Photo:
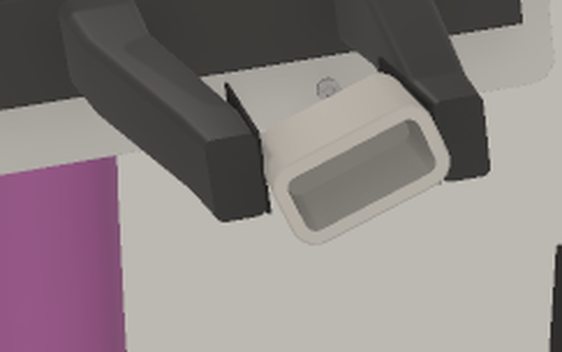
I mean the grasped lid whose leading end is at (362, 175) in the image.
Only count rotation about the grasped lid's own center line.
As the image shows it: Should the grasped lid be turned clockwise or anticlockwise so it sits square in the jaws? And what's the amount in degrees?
Clockwise, 19 degrees
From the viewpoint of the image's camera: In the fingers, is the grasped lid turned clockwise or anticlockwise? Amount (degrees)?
Anticlockwise, 19 degrees
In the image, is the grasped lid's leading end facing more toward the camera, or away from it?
Toward
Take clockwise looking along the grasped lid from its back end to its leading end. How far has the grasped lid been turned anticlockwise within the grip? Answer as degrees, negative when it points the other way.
-19
